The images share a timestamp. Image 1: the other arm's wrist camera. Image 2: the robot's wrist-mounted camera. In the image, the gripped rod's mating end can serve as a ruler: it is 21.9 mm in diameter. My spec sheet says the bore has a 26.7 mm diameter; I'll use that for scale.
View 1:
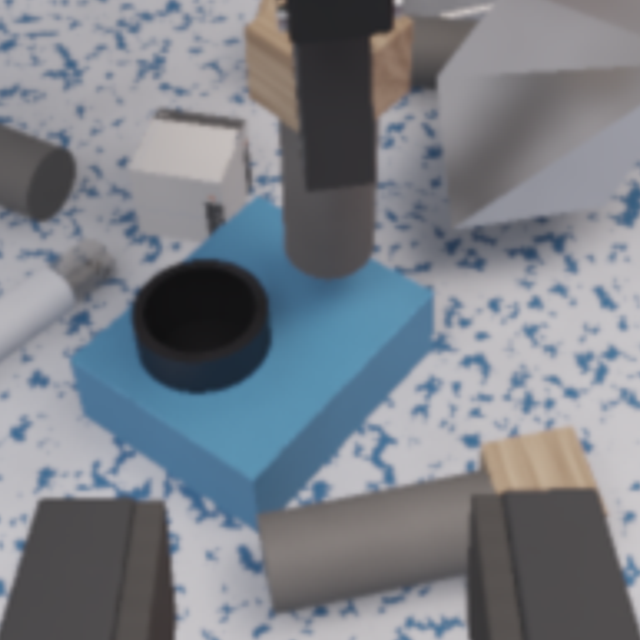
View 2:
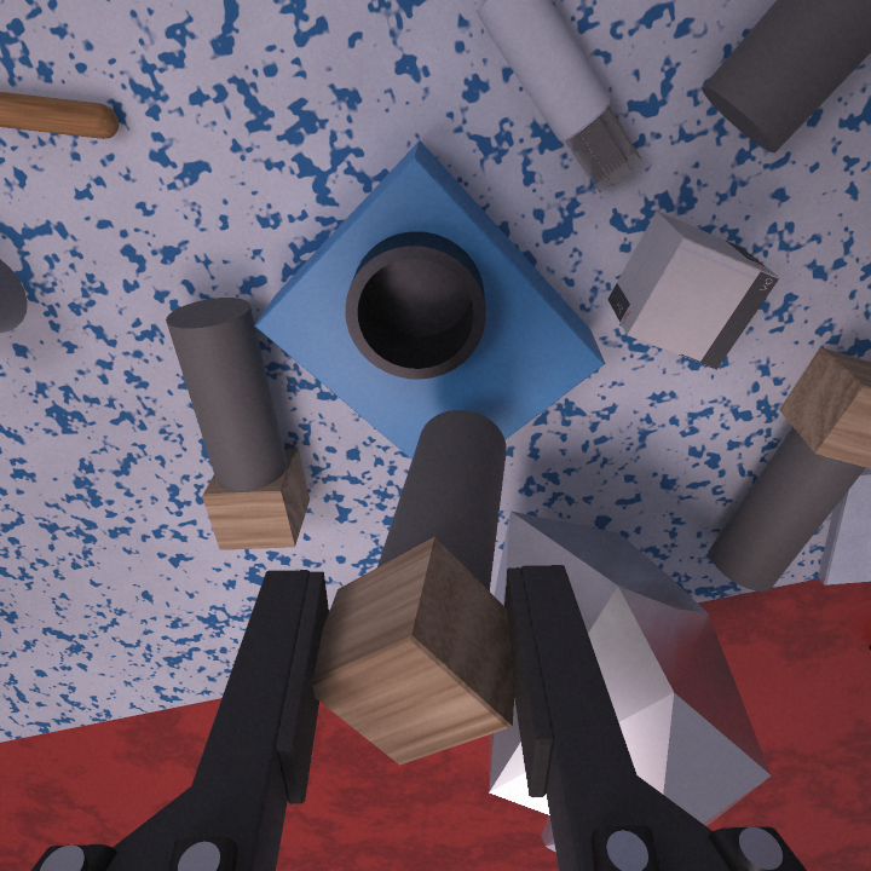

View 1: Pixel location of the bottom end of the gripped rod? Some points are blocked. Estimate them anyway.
(329, 242)
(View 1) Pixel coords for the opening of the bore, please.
(199, 308)
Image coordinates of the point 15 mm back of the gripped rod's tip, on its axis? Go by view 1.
(329, 203)
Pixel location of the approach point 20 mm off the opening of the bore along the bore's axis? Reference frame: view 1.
(191, 250)
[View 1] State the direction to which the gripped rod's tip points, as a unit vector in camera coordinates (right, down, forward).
[-0.02, 0.61, 0.79]
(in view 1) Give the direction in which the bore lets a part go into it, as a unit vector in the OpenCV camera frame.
[0.02, 0.70, 0.71]
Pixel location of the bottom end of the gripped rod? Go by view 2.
(462, 447)
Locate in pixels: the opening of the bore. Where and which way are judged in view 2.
(415, 316)
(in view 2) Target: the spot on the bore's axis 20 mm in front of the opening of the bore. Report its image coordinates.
(409, 353)
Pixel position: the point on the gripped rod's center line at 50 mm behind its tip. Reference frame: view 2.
(429, 596)
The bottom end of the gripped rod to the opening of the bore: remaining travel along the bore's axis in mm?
5.3 mm
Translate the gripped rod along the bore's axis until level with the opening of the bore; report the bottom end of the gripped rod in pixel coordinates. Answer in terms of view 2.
(462, 436)
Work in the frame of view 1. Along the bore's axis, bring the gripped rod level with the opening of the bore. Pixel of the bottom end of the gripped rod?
(330, 257)
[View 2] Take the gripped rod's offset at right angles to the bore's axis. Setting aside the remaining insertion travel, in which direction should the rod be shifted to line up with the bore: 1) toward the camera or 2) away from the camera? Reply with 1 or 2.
1
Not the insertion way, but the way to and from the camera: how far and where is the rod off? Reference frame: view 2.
31.8 mm too far from the camera
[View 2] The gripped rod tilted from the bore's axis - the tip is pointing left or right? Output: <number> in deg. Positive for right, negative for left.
+7
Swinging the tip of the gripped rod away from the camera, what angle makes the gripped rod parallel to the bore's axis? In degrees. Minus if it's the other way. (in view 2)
+1
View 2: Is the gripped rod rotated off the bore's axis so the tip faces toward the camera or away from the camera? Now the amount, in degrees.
toward, 1°
